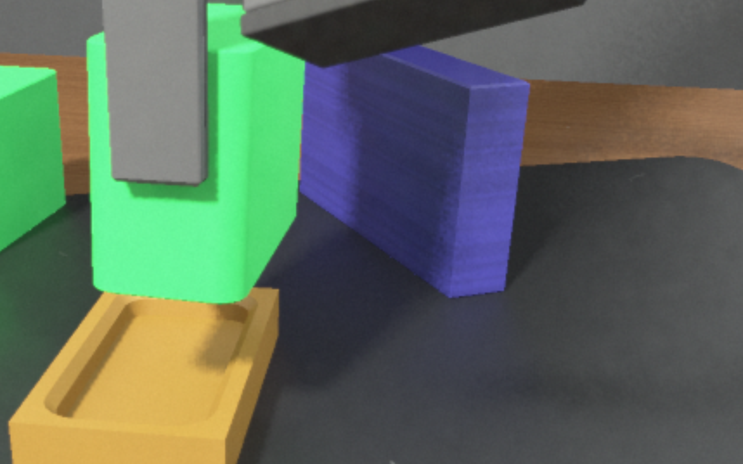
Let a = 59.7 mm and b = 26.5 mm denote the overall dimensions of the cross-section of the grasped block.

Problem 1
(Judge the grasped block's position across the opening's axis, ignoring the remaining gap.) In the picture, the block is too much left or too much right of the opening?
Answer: Too much right
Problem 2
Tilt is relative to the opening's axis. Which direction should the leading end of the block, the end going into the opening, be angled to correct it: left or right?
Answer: right
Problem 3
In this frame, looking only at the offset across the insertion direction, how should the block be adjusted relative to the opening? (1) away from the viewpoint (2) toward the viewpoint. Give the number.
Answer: 1
